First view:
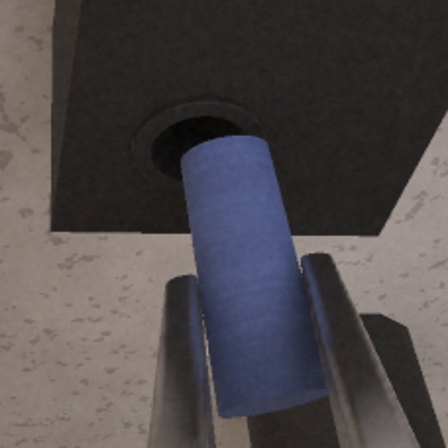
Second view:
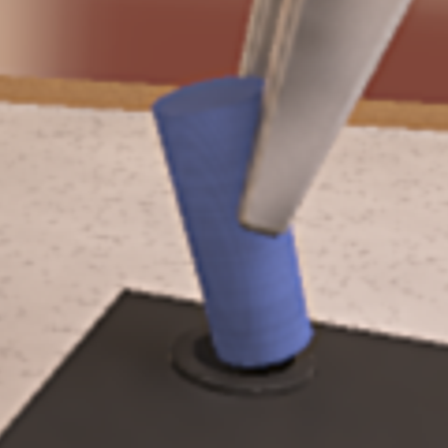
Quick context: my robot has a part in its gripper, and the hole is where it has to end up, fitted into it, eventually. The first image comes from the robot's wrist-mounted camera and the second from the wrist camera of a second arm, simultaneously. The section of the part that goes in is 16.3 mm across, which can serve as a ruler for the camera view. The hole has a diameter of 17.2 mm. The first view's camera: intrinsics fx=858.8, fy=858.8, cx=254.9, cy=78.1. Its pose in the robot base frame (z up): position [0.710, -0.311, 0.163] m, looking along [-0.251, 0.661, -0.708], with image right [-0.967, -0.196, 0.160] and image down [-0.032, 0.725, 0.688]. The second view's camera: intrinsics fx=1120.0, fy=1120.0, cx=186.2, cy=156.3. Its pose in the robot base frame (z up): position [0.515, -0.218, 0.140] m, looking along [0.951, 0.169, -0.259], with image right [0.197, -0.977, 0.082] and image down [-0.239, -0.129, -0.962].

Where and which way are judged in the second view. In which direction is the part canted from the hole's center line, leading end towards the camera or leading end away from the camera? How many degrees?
Away, 5 deg
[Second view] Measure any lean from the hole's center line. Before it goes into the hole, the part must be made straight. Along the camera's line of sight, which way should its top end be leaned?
Away from the camera
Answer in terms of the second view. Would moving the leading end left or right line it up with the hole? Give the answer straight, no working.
Left
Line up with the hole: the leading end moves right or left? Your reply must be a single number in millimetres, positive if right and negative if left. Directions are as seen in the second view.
-3.1
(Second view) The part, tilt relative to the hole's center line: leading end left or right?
Right
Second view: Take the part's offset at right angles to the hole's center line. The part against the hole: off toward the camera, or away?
toward the camera
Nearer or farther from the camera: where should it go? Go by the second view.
farther
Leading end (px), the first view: [224, 155]
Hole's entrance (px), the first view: [199, 150]
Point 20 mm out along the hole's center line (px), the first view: [214, 243]
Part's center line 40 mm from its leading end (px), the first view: [273, 397]
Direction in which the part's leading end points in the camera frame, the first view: [-0.20, -0.86, 0.46]
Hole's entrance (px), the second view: [242, 352]
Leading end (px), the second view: [263, 339]
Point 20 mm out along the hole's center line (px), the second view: [254, 236]
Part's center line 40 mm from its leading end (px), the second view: [209, 100]
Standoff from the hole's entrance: 4.3 mm
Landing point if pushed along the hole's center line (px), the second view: [260, 364]
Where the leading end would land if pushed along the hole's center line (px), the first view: [221, 137]
